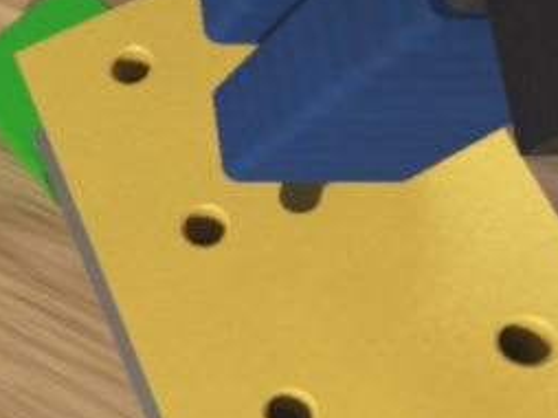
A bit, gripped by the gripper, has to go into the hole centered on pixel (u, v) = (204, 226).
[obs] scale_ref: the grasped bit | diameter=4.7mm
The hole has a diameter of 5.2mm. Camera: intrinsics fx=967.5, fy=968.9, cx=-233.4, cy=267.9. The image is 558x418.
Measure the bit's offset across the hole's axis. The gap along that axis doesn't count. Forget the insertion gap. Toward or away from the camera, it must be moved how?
Toward the camera
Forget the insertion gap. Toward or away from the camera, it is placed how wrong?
Too far away from the camera
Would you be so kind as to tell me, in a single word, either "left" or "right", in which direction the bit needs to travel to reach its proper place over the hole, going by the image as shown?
left
